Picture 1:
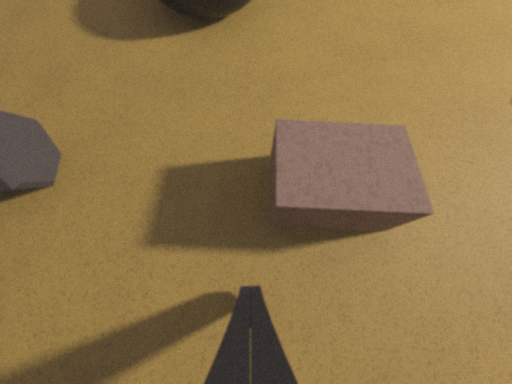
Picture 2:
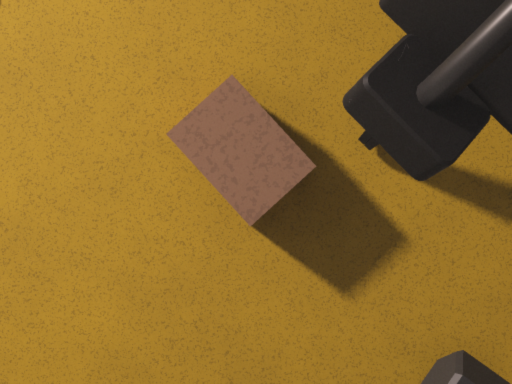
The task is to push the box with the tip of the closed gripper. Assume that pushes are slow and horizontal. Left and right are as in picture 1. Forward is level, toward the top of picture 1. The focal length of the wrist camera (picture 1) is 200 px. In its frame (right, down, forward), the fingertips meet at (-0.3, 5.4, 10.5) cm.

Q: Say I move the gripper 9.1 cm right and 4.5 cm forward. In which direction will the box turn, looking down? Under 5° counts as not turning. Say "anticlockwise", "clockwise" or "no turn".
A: anticlockwise
